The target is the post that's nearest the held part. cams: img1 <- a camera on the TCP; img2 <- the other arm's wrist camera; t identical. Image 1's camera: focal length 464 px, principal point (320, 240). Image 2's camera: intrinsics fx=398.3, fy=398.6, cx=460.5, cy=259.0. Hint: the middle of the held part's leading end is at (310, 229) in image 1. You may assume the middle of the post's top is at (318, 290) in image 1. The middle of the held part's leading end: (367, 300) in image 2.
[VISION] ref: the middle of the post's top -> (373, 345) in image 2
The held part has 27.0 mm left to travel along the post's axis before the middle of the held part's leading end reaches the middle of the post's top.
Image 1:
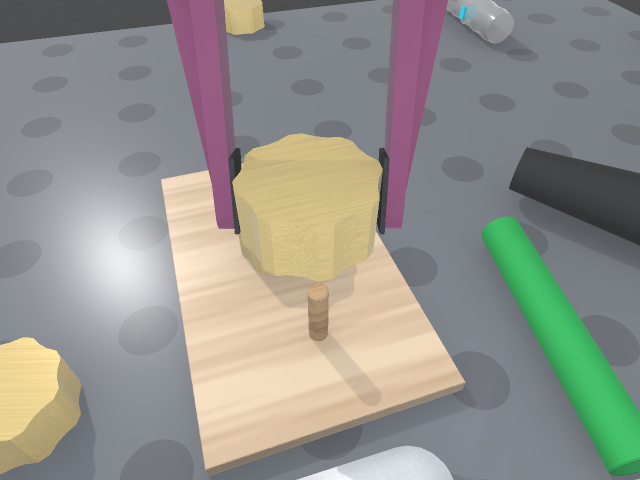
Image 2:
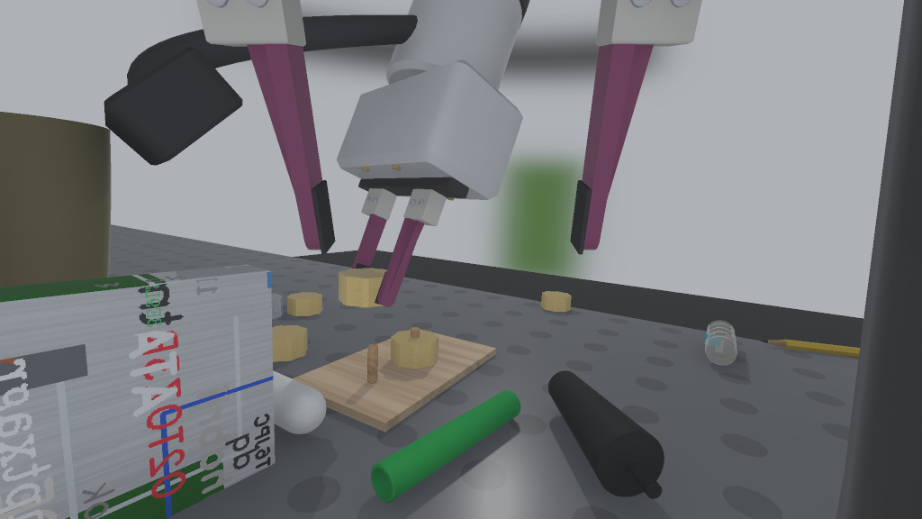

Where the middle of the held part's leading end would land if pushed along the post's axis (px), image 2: (367, 345)
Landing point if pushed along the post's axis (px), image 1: (311, 298)
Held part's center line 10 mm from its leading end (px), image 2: (367, 283)
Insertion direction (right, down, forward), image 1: [0.00, 0.69, 0.72]
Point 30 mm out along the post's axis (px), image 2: (373, 295)
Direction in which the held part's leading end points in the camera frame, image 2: [-0.05, 0.99, 0.14]
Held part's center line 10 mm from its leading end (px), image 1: (309, 197)
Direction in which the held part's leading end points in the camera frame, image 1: [0.00, 0.70, 0.72]

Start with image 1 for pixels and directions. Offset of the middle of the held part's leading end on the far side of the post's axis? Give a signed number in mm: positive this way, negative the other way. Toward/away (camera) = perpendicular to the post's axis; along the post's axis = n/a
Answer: -2.9

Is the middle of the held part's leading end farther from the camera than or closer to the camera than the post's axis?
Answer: Closer

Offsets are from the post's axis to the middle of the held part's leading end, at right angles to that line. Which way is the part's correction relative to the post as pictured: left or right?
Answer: Right

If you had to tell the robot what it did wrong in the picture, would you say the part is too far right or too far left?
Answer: I'd say it's too far left.
